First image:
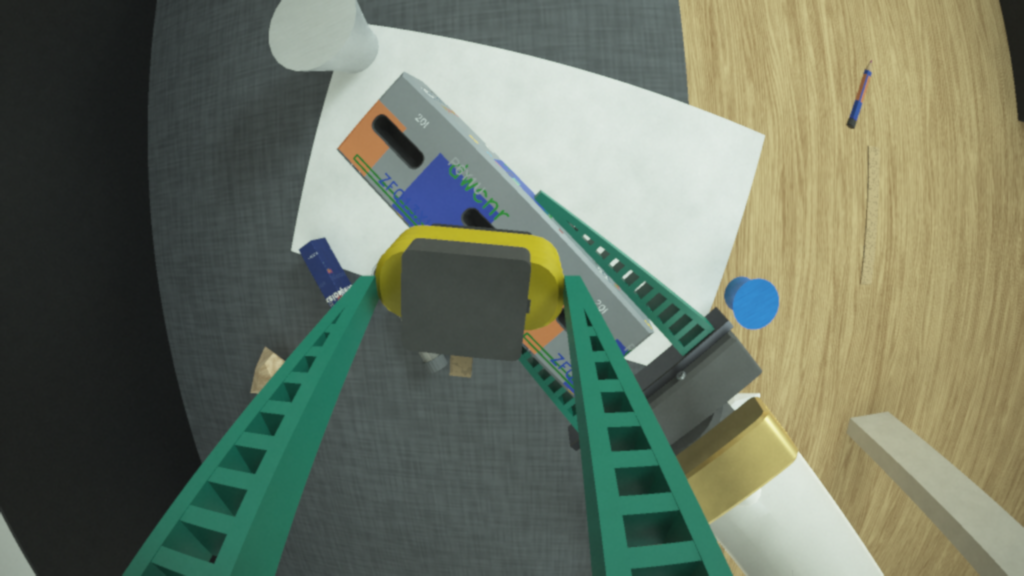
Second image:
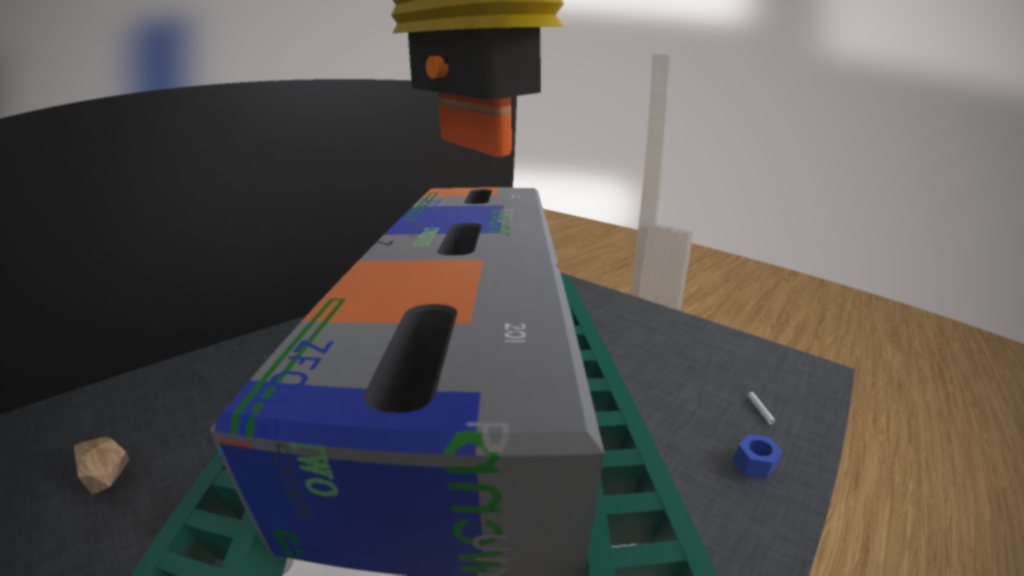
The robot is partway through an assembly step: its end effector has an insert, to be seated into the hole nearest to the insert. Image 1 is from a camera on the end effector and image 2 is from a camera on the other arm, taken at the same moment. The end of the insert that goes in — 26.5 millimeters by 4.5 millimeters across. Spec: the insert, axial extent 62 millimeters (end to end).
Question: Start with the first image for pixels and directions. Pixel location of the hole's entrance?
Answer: x=489, y=237
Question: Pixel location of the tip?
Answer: x=483, y=237
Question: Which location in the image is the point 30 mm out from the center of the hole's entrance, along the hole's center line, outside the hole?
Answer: x=473, y=248
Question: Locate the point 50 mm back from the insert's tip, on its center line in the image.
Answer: x=468, y=289
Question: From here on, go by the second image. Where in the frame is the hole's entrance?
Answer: x=461, y=237
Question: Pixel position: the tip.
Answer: x=473, y=145
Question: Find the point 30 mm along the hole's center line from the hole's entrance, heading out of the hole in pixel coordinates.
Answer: x=457, y=120
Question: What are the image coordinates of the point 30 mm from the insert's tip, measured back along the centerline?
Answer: x=468, y=25
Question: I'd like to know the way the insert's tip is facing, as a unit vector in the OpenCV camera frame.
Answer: [0.02, 0.85, 0.52]
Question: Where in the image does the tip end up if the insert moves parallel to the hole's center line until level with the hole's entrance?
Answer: x=476, y=236
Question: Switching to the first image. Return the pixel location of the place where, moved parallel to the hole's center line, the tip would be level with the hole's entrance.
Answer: x=494, y=229
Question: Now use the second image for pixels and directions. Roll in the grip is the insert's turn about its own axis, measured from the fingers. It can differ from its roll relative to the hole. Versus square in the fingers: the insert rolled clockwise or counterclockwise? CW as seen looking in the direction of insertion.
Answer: clockwise
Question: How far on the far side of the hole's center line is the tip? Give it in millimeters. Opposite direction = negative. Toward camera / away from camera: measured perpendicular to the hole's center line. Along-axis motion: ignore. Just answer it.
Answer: 0.4
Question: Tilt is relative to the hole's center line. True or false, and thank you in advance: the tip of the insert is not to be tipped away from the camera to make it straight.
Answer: True
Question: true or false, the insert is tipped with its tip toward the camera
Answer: false
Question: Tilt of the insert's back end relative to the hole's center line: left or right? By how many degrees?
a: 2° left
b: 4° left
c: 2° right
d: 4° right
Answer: a
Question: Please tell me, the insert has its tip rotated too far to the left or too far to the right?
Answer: Too far to the right.
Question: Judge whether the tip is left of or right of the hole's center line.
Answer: right
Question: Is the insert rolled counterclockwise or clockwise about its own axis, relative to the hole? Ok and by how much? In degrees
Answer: counterclockwise, 40°
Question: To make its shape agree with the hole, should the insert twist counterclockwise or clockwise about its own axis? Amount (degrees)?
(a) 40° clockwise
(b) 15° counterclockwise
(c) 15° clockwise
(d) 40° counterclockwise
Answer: a
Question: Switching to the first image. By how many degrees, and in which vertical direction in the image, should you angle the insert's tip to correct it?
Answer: 8° down
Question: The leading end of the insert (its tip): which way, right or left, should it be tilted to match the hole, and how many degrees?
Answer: Right, 7°
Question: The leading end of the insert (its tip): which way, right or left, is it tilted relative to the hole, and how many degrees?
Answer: Left, 7°
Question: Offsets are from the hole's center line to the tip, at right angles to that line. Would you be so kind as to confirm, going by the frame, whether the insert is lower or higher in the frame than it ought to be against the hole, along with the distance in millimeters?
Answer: Higher, 3.2 mm
